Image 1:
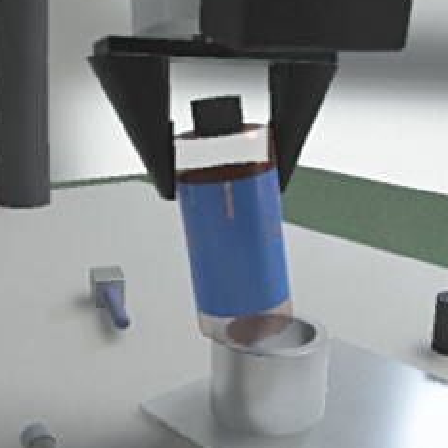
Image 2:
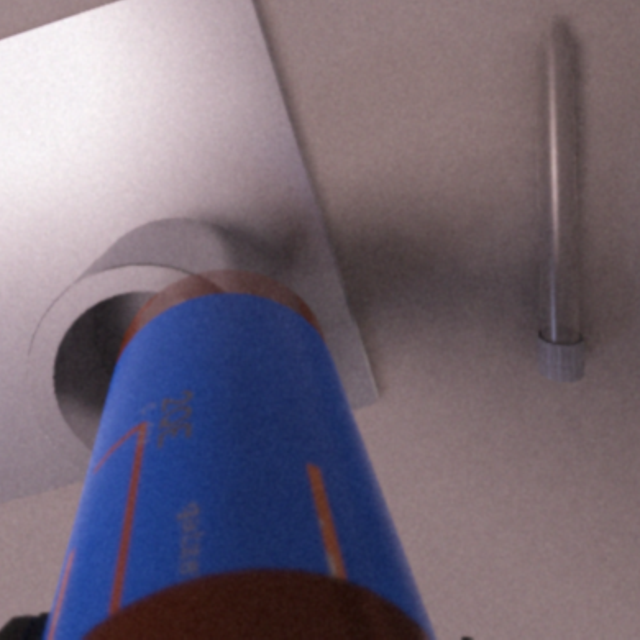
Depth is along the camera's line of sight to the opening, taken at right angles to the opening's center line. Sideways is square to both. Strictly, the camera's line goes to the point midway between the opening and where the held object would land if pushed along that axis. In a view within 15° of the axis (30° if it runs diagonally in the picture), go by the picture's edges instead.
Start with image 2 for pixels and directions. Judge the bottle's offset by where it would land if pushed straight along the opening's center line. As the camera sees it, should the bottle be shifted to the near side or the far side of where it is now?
the far side
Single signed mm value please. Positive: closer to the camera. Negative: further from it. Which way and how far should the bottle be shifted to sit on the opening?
-15
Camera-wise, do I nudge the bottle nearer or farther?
farther
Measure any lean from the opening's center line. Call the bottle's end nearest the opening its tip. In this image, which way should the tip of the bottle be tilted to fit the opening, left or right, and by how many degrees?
Right, 10 degrees
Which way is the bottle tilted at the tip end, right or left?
Left
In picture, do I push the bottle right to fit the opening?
No
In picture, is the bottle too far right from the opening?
Yes
